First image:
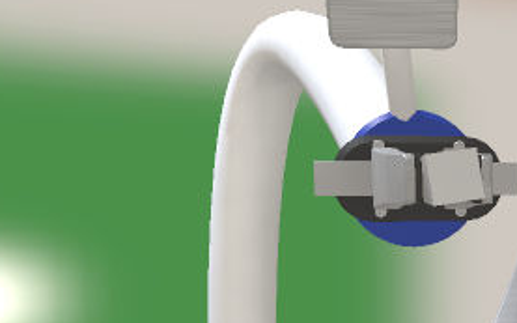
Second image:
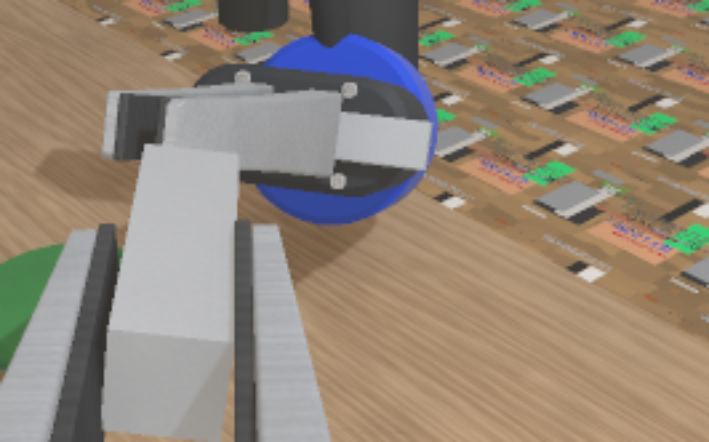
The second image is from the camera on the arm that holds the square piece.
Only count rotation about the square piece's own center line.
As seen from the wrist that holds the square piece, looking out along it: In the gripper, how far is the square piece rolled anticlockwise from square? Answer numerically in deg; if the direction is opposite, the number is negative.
-8.6
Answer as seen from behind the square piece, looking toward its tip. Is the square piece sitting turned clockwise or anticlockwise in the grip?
Clockwise
